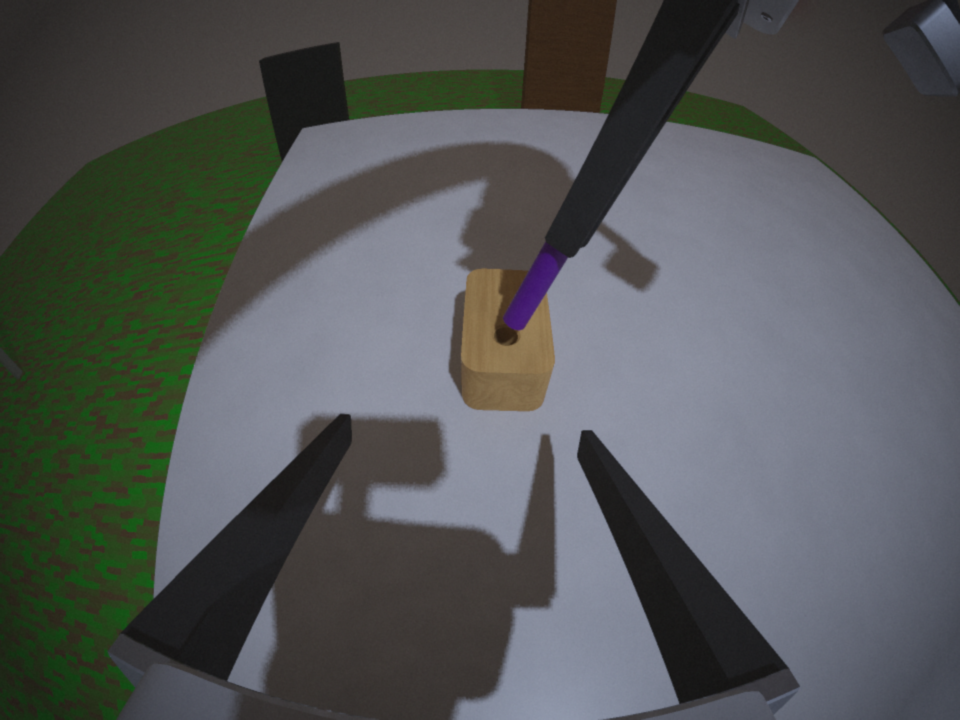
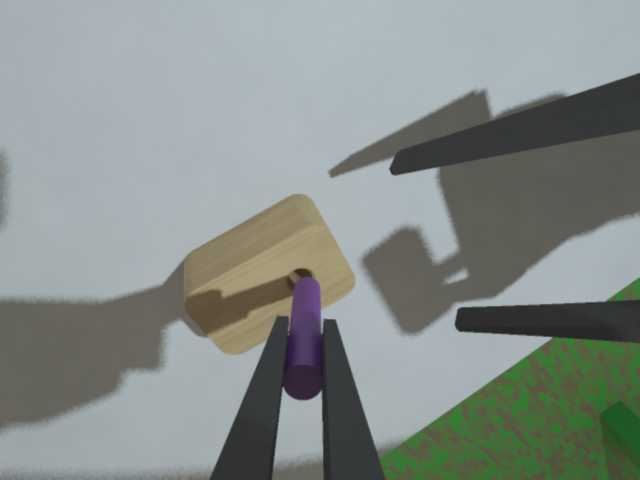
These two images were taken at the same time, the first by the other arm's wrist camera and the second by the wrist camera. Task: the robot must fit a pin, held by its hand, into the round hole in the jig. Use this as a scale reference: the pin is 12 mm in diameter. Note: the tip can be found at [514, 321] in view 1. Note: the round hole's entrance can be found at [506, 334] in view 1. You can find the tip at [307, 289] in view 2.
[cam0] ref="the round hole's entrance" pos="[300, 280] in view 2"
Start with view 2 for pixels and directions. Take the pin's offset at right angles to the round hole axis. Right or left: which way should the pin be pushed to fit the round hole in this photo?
It should be pushed to the left.
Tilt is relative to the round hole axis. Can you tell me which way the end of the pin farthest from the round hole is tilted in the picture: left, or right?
Left
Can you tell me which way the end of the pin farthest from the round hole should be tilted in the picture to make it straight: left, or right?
Right
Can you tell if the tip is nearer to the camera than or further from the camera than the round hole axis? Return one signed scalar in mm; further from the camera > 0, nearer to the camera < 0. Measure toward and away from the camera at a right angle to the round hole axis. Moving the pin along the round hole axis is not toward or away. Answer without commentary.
-3
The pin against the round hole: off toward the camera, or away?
toward the camera
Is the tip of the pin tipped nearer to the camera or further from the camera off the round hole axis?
further
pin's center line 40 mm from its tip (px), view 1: [552, 257]
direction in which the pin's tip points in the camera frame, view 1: [-0.36, 0.64, 0.68]
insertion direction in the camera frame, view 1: [-0.02, 0.61, 0.79]
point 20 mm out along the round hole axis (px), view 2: [310, 305]
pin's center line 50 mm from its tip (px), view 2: [304, 340]
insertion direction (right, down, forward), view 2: [-0.25, -0.48, 0.84]
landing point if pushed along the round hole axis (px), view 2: [301, 274]
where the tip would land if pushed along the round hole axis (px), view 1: [512, 337]
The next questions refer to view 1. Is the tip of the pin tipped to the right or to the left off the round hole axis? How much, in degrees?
left, 19°
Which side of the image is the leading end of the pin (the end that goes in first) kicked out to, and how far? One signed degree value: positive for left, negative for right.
19°
